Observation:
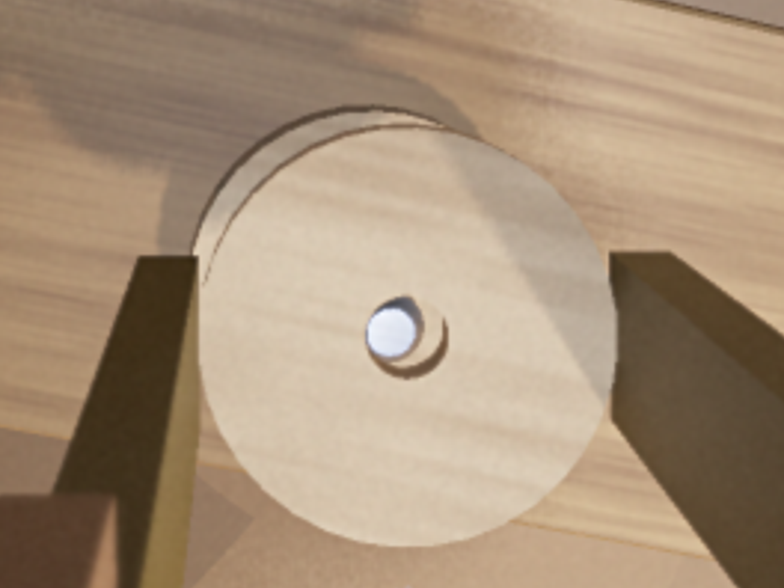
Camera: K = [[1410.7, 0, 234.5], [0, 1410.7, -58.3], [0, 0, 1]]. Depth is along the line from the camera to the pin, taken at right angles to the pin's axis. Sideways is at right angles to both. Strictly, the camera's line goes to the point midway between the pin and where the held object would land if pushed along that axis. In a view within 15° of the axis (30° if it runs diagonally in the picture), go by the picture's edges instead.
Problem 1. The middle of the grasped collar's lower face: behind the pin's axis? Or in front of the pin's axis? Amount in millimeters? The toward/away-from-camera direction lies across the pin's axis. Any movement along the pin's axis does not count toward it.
in front, 2.2 mm

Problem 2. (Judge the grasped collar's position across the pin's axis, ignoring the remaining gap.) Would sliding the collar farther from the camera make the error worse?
No

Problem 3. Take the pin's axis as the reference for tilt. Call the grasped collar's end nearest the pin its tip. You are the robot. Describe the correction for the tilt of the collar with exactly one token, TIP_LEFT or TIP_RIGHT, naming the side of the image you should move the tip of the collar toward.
TIP_LEFT

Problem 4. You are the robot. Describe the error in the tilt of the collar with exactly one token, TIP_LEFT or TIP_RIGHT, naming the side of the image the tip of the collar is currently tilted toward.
TIP_RIGHT

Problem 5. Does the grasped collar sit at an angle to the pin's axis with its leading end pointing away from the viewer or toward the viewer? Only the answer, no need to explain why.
away

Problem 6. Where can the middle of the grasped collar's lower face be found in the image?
[402, 325]

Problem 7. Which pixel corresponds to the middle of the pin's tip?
[391, 332]

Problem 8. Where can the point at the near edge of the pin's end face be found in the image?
[380, 312]

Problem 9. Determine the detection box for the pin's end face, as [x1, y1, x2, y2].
[367, 309, 414, 355]

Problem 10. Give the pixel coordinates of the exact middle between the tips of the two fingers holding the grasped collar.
[403, 336]

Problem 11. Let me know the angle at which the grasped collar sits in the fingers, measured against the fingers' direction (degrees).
0 degrees

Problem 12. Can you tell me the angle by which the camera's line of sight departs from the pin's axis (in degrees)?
23 degrees

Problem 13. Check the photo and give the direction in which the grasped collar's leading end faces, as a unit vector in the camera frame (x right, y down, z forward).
[0.01, 0.00, 1.00]

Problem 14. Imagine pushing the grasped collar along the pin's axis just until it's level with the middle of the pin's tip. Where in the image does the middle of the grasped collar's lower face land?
[393, 308]
